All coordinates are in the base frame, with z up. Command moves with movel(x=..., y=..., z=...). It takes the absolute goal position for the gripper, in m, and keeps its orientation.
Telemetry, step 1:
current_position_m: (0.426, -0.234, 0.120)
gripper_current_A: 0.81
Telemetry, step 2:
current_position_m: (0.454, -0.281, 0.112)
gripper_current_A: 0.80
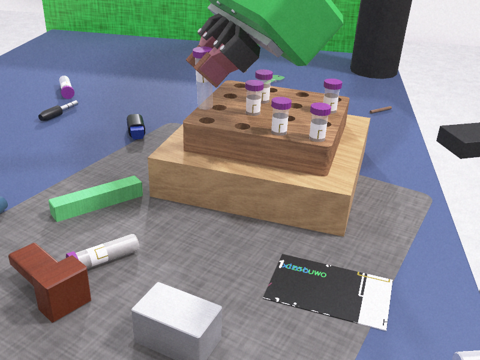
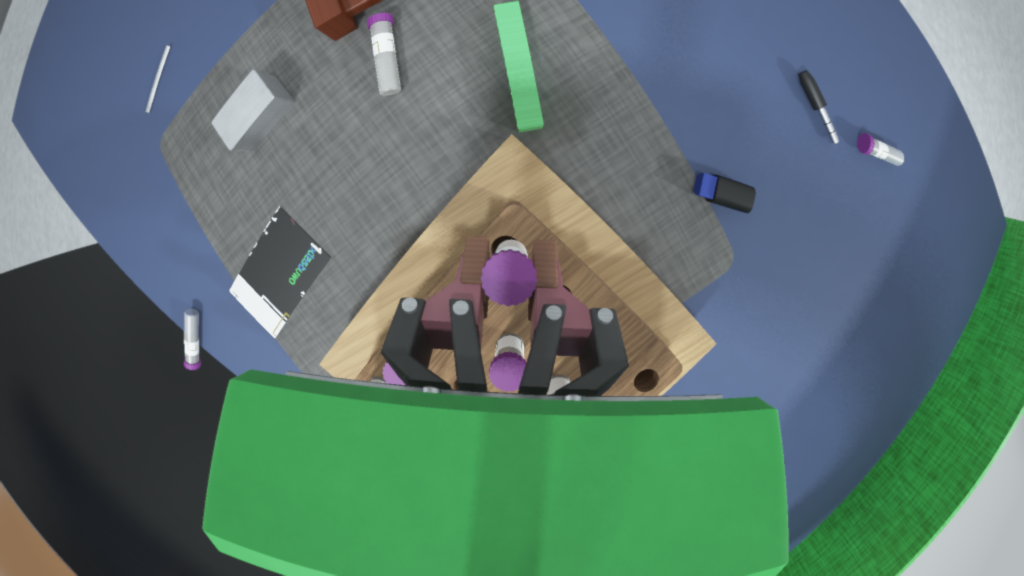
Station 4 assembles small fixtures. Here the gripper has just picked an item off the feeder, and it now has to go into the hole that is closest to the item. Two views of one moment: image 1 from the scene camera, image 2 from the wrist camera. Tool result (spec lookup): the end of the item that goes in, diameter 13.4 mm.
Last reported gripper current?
0.80 A
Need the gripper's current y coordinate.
-0.281 m
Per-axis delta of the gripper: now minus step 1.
(0.028, -0.047, -0.008)
